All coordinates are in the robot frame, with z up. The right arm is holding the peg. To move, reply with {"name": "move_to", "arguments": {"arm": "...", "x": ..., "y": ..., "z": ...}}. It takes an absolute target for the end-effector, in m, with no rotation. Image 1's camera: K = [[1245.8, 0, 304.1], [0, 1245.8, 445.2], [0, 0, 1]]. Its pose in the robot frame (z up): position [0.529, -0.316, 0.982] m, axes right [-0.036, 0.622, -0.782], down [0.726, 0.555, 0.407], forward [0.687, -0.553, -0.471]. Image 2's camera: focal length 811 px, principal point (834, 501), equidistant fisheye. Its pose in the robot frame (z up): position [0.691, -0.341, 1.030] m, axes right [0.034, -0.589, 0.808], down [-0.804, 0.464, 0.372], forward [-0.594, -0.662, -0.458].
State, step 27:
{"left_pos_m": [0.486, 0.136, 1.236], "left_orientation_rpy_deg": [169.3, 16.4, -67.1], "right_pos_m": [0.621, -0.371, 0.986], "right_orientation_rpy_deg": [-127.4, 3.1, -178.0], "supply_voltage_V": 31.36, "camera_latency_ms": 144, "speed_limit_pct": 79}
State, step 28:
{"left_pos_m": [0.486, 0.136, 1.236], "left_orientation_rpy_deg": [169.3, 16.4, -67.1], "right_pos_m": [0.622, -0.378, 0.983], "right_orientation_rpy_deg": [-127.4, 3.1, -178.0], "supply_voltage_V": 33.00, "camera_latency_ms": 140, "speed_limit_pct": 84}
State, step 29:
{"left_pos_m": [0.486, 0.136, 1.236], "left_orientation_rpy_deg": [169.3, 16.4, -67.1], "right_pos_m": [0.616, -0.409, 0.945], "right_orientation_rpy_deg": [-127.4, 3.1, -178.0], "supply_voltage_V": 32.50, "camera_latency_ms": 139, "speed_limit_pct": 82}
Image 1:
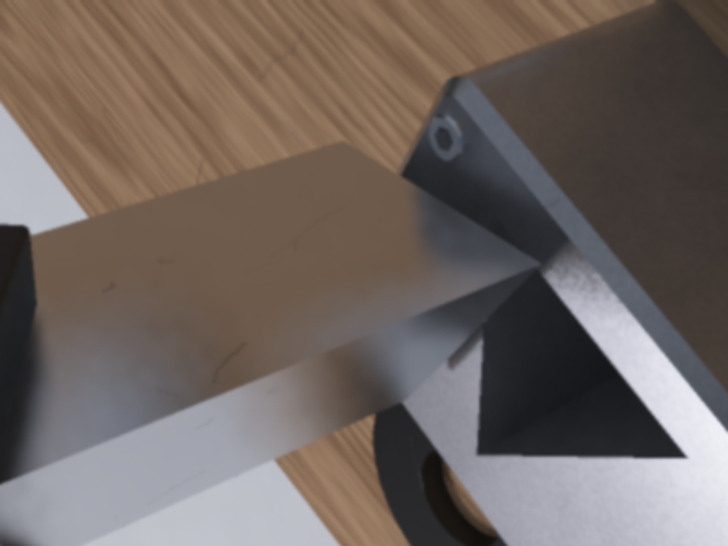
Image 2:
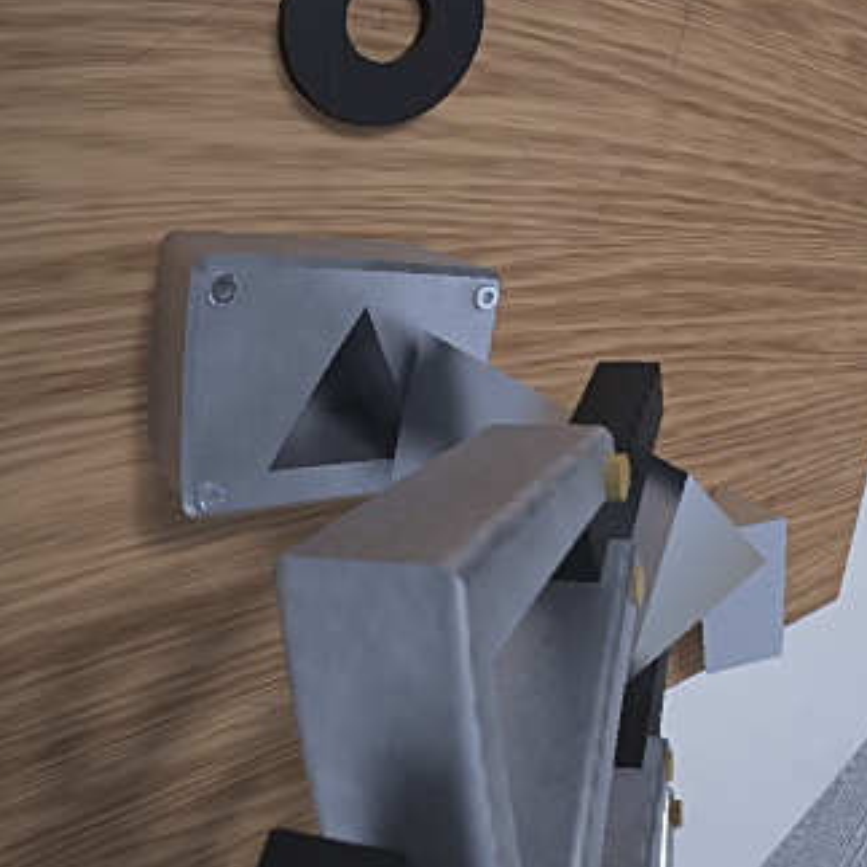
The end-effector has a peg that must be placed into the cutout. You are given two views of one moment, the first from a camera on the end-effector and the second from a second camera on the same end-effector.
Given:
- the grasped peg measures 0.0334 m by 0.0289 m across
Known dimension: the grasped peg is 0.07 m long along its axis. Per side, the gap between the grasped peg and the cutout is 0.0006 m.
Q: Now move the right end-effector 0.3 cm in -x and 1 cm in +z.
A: {"name": "move_to", "arguments": {"arm": "right", "x": 0.613, "y": -0.409, "z": 0.955}}

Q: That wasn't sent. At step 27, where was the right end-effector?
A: [0.621, -0.371, 0.986]

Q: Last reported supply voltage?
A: 32.50 V
